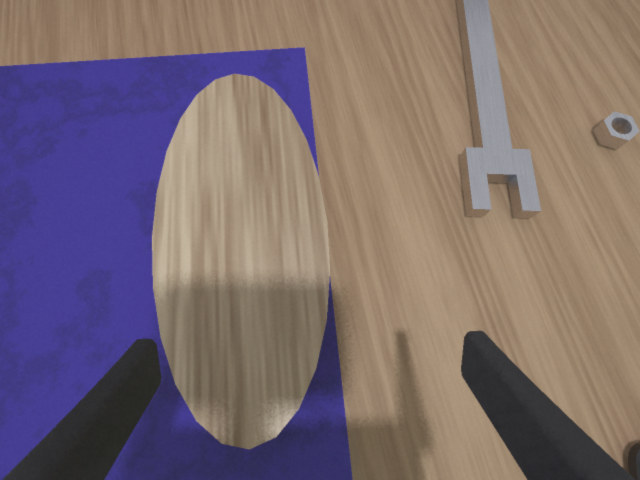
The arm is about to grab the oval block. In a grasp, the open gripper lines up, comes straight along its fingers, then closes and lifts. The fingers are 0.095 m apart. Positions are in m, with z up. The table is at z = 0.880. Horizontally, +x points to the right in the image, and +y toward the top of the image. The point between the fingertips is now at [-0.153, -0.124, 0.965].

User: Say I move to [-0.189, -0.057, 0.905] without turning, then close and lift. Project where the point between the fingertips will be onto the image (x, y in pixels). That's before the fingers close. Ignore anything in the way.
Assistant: [244, 228]

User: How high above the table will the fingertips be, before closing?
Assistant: 0.025 m

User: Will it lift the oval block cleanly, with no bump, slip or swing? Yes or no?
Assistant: Yes

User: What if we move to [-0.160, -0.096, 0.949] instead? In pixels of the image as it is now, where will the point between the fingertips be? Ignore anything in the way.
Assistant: [294, 283]

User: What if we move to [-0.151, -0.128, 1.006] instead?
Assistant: [322, 367]

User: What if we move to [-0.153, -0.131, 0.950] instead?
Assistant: [312, 382]

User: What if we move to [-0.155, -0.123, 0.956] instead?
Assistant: [306, 356]
